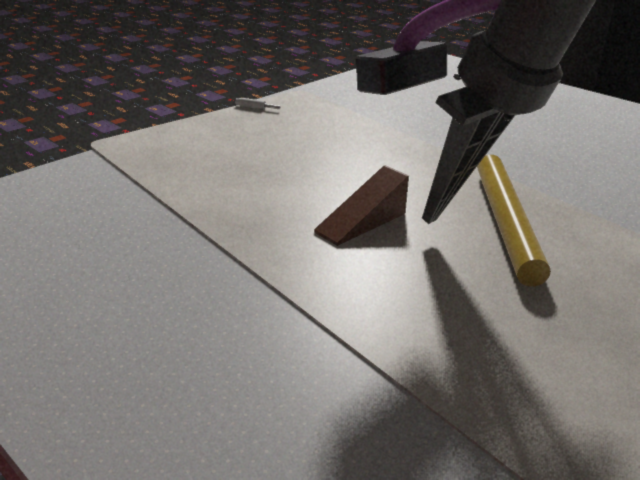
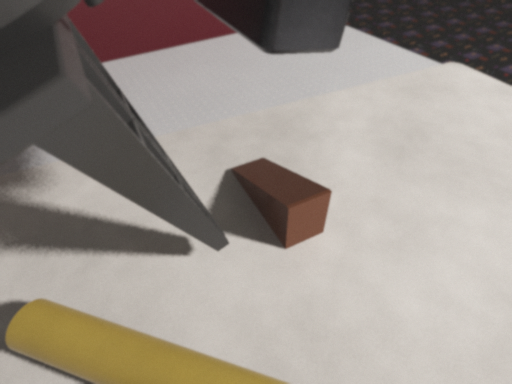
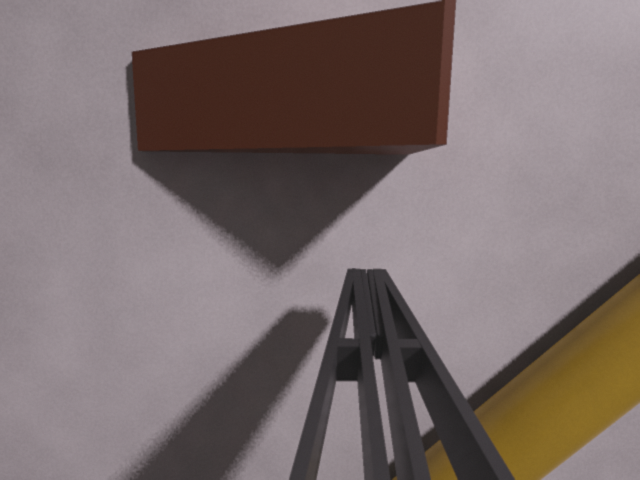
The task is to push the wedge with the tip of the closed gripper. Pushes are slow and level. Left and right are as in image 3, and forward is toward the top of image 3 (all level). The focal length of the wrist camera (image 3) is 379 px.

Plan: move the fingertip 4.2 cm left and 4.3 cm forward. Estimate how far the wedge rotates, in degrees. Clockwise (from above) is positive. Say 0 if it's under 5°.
20

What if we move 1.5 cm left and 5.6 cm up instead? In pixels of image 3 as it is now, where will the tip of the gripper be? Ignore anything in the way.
[275, 421]

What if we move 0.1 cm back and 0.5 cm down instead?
[363, 277]
